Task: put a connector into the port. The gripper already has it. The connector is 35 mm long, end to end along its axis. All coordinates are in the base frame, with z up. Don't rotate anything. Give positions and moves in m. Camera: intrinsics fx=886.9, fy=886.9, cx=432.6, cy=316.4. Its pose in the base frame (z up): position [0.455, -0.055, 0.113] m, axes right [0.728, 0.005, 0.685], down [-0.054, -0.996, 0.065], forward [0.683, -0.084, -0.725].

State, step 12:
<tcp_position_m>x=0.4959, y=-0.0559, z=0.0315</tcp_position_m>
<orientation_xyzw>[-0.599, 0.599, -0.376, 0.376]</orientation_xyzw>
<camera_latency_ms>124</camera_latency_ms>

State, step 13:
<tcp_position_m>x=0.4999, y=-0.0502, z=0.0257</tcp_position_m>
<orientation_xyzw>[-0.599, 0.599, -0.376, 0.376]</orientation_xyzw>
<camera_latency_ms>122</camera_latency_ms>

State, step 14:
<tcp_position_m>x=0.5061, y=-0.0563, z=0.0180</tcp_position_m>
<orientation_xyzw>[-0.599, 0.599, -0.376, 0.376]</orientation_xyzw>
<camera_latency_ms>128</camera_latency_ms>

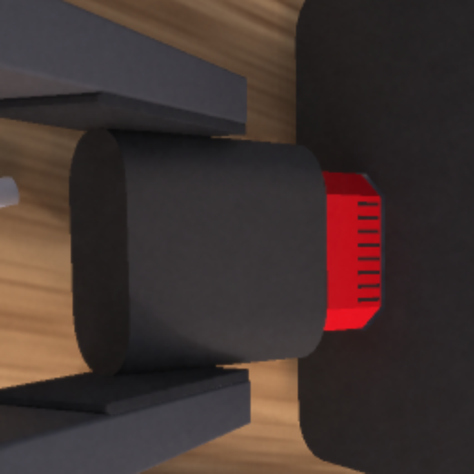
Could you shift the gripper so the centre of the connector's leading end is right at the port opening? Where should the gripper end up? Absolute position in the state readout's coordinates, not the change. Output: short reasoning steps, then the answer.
Now at x=0.5061, y=-0.0563, z=0.0180
Move by x=0.0002, y=-0.0001, z=0.0002
x: 0.5061 + 0.0002 = 0.5063
y: -0.0563 - 0.0001 = -0.0564
z: 0.0180 + 0.0002 = 0.0182
Final answer: x=0.5063, y=-0.0564, z=0.0182

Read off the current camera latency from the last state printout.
128 ms

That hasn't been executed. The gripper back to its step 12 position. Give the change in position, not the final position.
x=-0.0102, y=0.0004, z=0.0135
